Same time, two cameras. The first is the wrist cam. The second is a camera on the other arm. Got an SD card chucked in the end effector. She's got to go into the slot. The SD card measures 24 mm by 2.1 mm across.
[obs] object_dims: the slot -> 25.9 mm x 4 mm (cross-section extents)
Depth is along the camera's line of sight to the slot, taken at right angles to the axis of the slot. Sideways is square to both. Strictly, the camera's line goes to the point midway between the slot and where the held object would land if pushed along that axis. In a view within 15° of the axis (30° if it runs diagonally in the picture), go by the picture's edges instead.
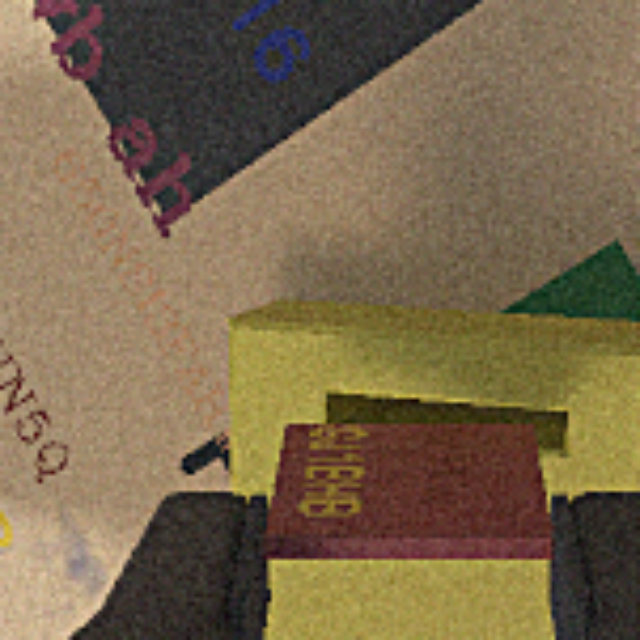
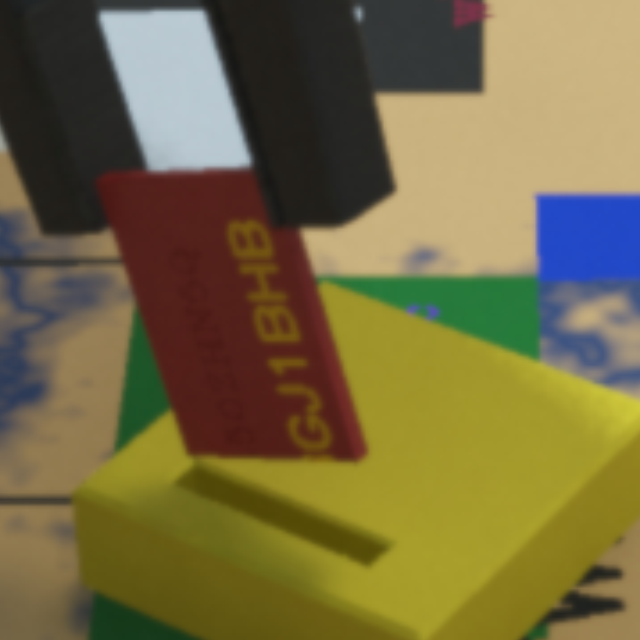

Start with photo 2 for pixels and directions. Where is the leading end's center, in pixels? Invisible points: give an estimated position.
(276, 456)
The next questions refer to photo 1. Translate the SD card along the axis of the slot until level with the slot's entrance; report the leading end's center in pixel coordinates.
(438, 415)
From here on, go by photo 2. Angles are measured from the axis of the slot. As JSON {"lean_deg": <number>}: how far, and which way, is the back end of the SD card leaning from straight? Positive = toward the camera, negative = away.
{"lean_deg": -17}
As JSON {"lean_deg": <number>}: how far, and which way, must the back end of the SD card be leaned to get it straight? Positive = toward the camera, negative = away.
{"lean_deg": 17}
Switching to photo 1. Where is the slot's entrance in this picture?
(442, 421)
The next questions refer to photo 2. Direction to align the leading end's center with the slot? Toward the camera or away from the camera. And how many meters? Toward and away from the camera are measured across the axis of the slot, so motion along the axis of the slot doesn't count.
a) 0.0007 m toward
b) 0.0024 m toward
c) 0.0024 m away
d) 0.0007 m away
d
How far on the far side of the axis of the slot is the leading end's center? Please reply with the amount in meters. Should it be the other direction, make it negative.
-0.0007
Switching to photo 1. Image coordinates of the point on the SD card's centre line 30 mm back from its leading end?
(409, 539)
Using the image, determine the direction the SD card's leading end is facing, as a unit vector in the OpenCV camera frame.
[0.00, -0.33, 0.95]
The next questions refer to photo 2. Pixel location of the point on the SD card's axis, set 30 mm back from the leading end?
(191, 190)
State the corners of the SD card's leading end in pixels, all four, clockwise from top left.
(187, 457), (199, 448), (369, 454), (357, 464)
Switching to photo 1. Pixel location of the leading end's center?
(409, 432)
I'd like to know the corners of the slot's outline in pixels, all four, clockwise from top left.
(324, 392), (565, 412), (564, 451), (324, 430)
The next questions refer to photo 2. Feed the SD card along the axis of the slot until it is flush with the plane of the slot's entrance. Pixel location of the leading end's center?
(279, 515)
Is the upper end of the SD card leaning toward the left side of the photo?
Yes
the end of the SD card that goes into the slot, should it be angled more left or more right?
left
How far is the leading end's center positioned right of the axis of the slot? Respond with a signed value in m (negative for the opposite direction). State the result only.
0.0000
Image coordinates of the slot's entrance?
(279, 510)
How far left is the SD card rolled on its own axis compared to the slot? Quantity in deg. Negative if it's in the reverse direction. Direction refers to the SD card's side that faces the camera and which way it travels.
1
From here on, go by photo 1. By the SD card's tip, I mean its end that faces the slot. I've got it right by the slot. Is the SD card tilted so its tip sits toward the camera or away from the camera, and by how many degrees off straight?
Tip away from the camera, 16°
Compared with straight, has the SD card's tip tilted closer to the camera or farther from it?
Farther from the camera.
